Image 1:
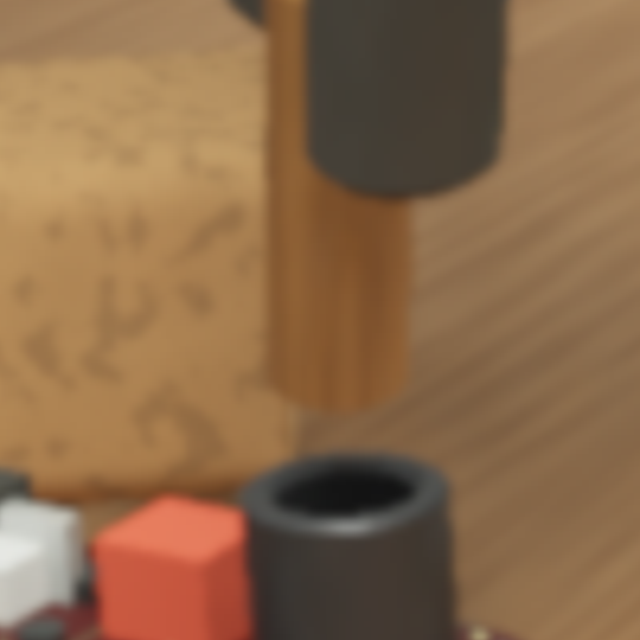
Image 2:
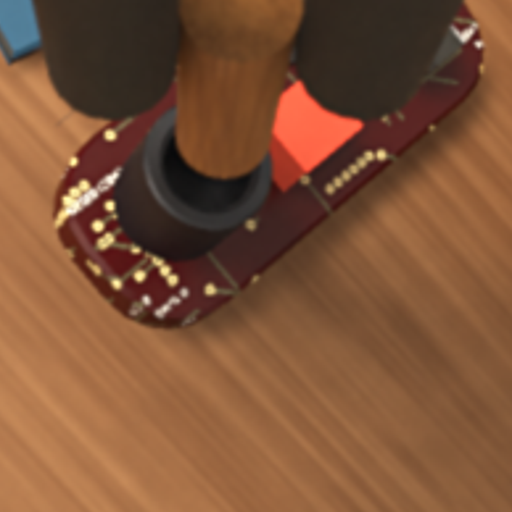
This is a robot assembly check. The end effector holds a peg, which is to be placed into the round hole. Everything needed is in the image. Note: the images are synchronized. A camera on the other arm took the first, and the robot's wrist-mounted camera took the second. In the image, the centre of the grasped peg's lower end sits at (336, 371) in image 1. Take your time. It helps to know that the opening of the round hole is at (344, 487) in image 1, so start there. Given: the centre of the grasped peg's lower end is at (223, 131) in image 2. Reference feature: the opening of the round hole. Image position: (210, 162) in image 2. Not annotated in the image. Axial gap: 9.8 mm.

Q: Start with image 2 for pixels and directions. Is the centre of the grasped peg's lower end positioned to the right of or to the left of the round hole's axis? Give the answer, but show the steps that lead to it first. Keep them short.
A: Tip at (223, 131), round hole at (210, 162)
Gap along the axis ≈ 9.8 mm
Pushed straight in, it lands at (198, 159)
Its miss has a component of 11.8 px left
Scale that way ≈ 8.19 px/mm
Offset = 11.8 / 8.19 = 1.4 mm
Final answer: left

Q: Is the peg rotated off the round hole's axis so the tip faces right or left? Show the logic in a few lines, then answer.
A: Tip at (223, 131)
30 mm back along its center line: (238, 19)
If it were straight, that would be at (325, 21)
The difference has a component of 83.7 px left
At about 10.68 px/mm, that's 83.7 / 10.68 = 7.8 mm
Its top leans asin(7.8 / 30) = 15° that way, so its tip points right
Final answer: right

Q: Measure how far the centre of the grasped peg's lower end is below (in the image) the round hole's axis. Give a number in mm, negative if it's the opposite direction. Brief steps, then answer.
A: Tip at (223, 131), round hole at (210, 162)
Gap along the axis ≈ 9.8 mm
Pushed straight in, it lands at (198, 159)
Its miss has a component of 2.7 px toward the top of the picture
Scale that way ≈ 8.15 px/mm
Offset = 2.7 / 8.15 = 0.3 mm
Final answer: -0.3
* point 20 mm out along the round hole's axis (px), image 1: (327, 233)
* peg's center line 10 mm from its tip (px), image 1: (338, 257)
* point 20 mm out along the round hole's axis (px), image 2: (267, 103)
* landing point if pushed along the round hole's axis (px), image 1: (345, 494)

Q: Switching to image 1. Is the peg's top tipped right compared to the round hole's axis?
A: yes

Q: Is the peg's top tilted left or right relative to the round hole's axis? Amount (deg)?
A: 4° right
